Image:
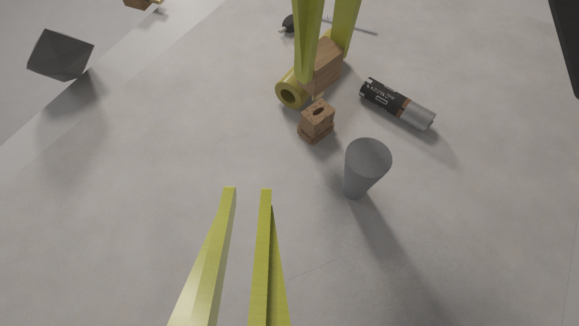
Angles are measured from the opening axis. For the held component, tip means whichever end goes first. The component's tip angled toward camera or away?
away
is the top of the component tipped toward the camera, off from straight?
yes
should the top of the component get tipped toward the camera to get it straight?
no
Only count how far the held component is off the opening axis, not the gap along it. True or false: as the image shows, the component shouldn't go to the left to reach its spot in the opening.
True
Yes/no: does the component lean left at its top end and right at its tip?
yes
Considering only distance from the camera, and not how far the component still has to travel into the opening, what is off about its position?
It is too close to the camera
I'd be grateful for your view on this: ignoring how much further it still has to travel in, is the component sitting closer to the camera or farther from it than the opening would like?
closer
